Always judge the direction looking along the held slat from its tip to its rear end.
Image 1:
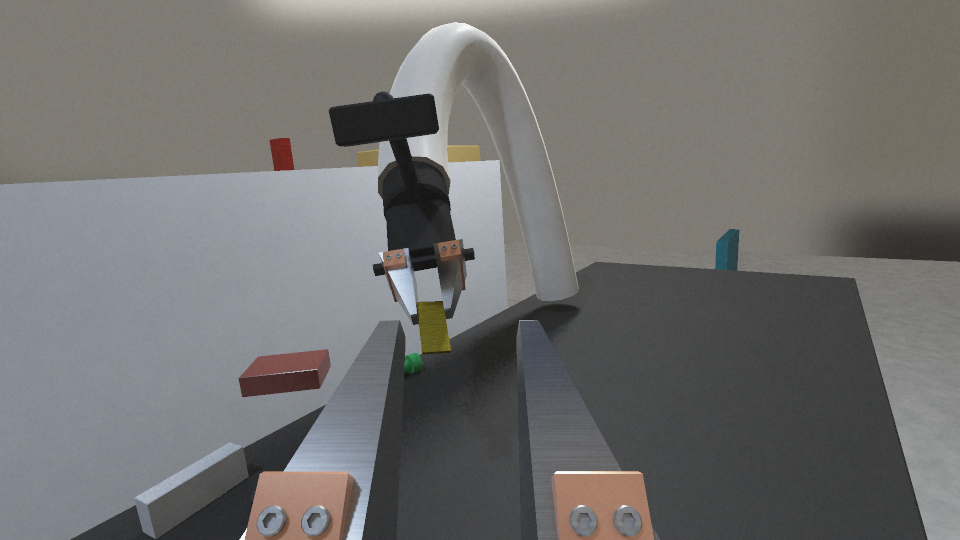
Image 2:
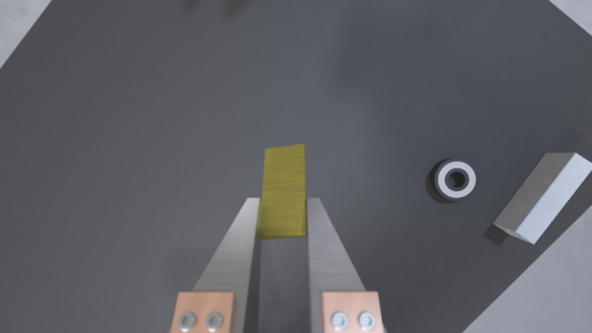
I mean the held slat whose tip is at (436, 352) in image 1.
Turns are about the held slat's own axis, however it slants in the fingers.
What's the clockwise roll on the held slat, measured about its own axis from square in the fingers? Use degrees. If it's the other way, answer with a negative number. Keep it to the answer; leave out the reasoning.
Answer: 12
